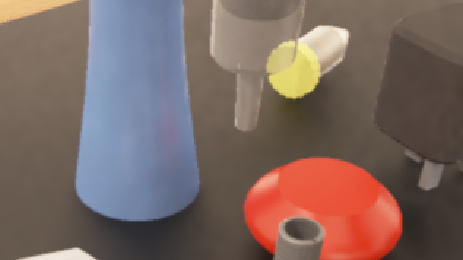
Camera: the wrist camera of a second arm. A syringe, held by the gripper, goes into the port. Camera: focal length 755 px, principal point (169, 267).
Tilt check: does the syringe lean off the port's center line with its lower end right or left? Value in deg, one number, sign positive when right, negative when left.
-1
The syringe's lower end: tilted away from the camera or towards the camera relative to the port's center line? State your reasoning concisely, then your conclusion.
If it were straight, the syringe would be seen about 60° from end-on
It's seen about 49° from end-on
Its back end leans 60 - 49 = 11° towards the camera, so its lower end points away from the camera
=> Away
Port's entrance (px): (302, 229)
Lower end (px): (245, 124)
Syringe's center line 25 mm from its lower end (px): (256, 25)
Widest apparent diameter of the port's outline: 36 px
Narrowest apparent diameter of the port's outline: 22 px
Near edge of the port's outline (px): (301, 240)
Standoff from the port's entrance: 26.4 mm
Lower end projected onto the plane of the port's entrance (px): (236, 219)
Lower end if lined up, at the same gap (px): (318, 133)
